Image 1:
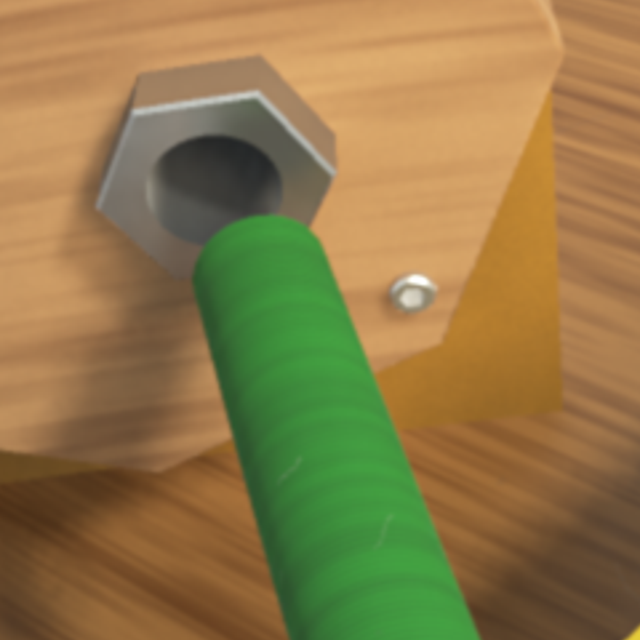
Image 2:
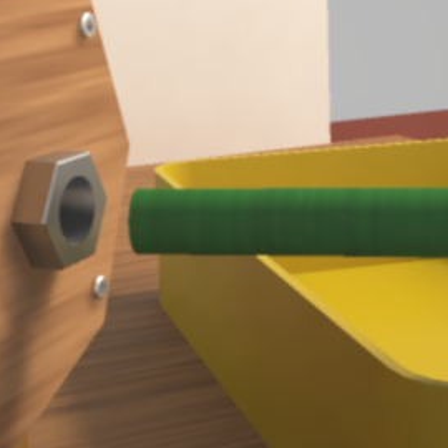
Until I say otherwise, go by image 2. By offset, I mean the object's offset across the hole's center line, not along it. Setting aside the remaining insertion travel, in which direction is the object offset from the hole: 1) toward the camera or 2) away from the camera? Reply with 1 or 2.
2

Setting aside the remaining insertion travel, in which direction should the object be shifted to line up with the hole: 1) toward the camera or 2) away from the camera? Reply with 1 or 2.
1

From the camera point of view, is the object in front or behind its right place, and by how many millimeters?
Behind, 4.7 mm

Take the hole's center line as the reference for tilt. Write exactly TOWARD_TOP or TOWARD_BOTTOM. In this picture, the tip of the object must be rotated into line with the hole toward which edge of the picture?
TOWARD_TOP

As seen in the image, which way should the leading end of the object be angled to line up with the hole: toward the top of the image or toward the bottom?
top

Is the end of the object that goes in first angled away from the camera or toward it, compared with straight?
toward

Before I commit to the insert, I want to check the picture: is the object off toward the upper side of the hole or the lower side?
It's off toward the lower side in the picture.
